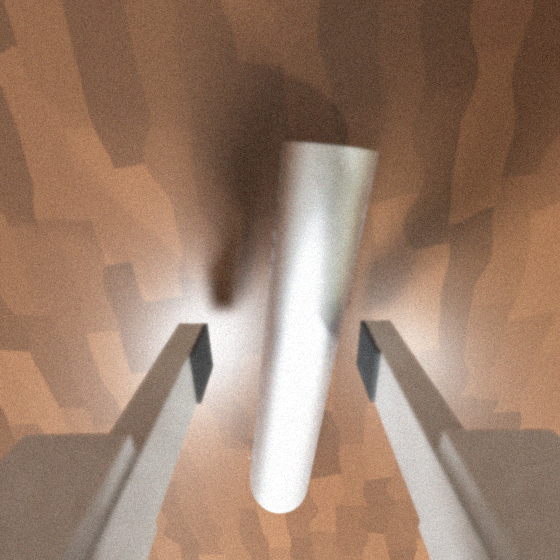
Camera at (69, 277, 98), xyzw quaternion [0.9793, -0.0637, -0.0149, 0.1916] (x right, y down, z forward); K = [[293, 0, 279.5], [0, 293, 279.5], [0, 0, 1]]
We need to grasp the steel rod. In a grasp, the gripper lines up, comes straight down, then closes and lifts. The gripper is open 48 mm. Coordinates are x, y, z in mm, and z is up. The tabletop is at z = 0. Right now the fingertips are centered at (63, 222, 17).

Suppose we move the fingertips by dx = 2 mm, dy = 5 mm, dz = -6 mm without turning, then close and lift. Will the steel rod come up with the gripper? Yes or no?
Yes

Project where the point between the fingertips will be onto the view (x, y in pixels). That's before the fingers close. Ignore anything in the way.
(288, 320)
